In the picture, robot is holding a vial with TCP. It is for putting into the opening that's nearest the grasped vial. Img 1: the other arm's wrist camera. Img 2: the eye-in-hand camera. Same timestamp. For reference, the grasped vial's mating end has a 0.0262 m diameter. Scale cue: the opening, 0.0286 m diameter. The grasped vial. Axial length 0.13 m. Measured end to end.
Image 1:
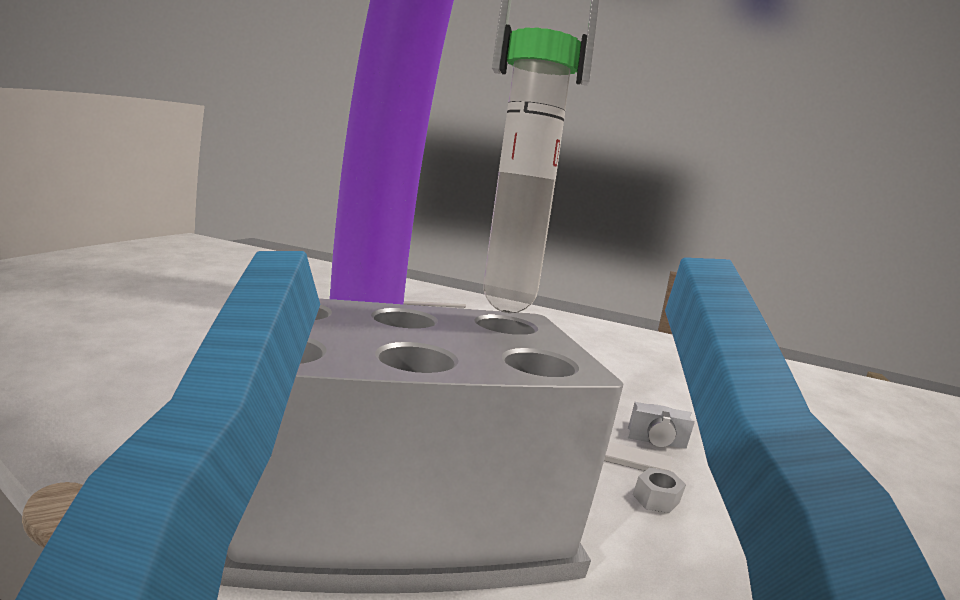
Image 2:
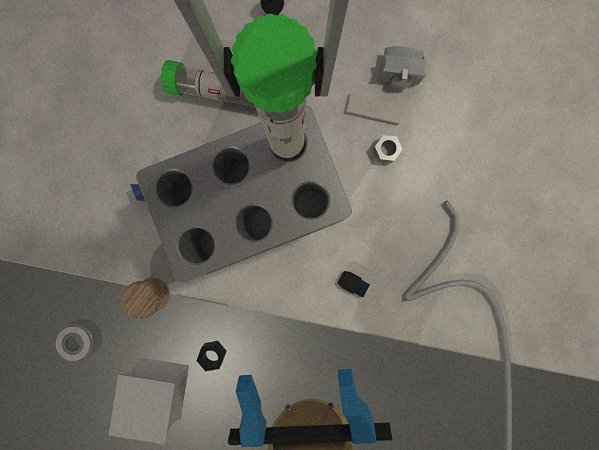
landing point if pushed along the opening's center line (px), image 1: (504, 325)
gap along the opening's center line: 7.0 mm
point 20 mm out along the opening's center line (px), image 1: (512, 284)
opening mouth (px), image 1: (506, 324)
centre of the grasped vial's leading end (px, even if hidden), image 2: (287, 144)
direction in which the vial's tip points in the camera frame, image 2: [0.00, 0.00, 1.00]
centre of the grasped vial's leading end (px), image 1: (507, 311)
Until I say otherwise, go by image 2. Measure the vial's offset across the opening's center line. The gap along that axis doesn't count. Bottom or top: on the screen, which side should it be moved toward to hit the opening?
top
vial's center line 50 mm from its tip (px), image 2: (284, 124)
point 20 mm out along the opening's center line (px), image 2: (287, 135)
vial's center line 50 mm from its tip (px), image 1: (522, 207)
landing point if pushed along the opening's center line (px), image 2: (287, 146)
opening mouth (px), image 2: (288, 142)
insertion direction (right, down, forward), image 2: [0.00, 0.00, 1.00]
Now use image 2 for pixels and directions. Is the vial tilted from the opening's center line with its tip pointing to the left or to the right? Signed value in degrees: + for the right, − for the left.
0
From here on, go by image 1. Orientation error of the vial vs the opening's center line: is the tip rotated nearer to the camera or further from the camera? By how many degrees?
0 degrees
